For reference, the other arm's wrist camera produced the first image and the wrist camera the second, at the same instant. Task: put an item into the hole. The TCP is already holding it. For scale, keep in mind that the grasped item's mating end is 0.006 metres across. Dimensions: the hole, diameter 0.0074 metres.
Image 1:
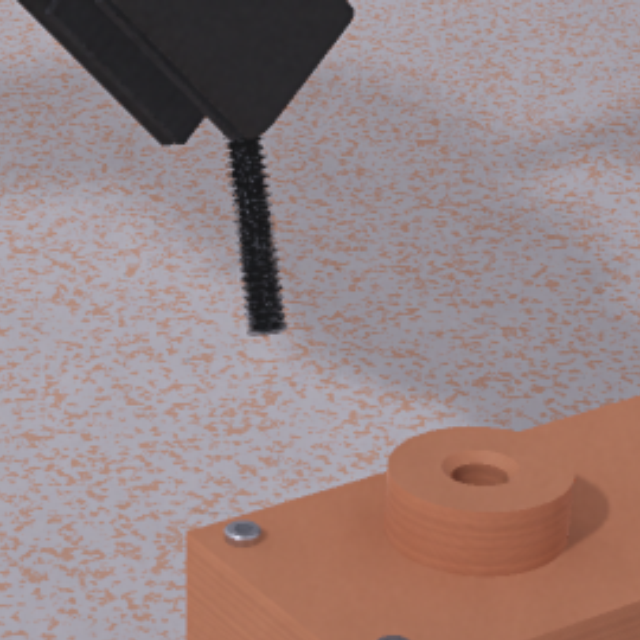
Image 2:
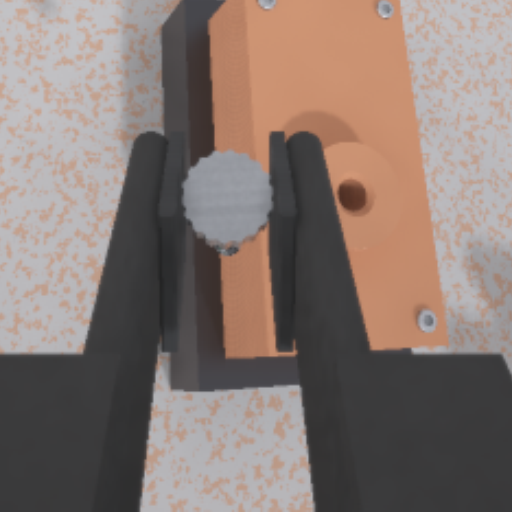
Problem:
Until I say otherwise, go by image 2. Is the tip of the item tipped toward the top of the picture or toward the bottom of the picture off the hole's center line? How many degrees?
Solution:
8° down
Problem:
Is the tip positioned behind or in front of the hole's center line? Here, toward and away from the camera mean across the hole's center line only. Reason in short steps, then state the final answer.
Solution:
Image 2: tip at x=227, y=241, hole at x=354, y=194
Image 1: tip at x=267, y=332, hole at x=480, y=467
Let g be the gap along the axis, d the offset away from image 2's camera, and s the offset downward in image 2
s ≈ -0.7 mm
In image 2 it looks -27.2 mm out along the axis: 0.48 g + 0.88 d = -27.2
In image 1 it looks 16.6 mm out along the axis: 0.89 g - 0.24 d - 0.39 s = 16.6
Solving: g = 8.7 mm, d = -35.7 mm
Answer: in front
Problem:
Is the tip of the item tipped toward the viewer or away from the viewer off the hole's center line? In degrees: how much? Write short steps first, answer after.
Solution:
Tip at x=227, y=241
30 mm back along its center line: x=227, y=212
If it were straight, that would be at x=283, y=218
The difference has a component of 46.9 px toward the viewer
At about 5.46 px/mm, that's 46.9 / 5.46 = 8.6 mm
Its rear end leans asin(8.6 / 30) = 17° that way, so its tip points away from the viewer
Answer: 17° away
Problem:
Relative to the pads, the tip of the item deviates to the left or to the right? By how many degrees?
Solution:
0°
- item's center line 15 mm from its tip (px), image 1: x=254, y=223
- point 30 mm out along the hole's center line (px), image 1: x=498, y=249
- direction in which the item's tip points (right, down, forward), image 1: [0.14, 0.96, 0.25]
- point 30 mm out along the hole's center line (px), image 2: x=422, y=167
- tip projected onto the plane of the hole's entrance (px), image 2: x=214, y=246
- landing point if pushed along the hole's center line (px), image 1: x=266, y=390
